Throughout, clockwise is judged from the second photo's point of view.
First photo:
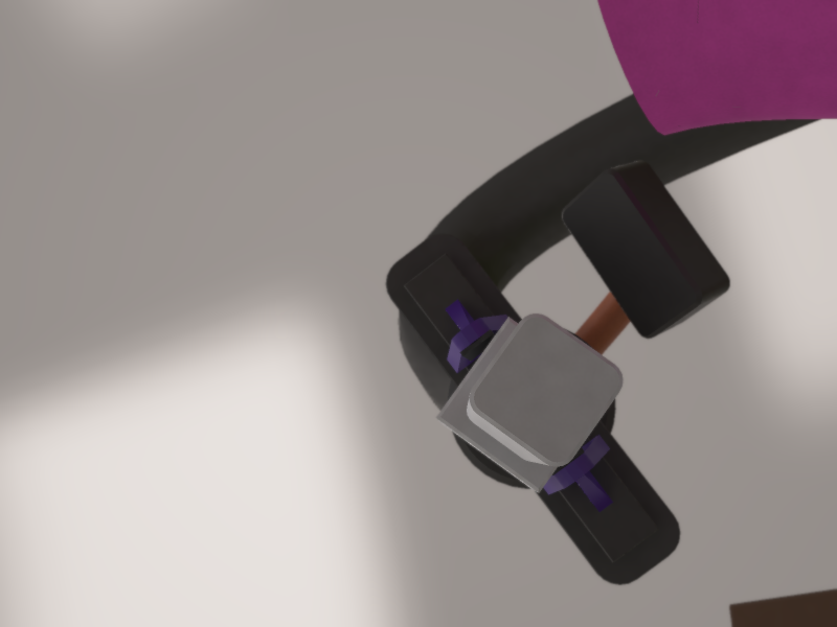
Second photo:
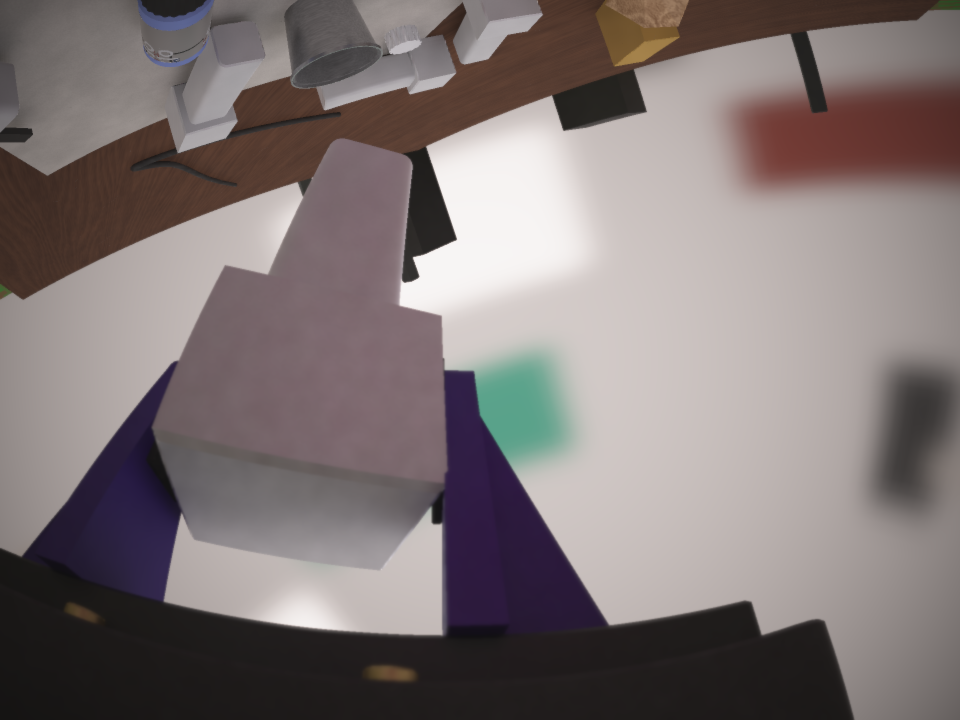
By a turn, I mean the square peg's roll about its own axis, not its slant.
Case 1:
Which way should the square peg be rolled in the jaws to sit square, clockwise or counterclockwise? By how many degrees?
counterclockwise, 17.4°
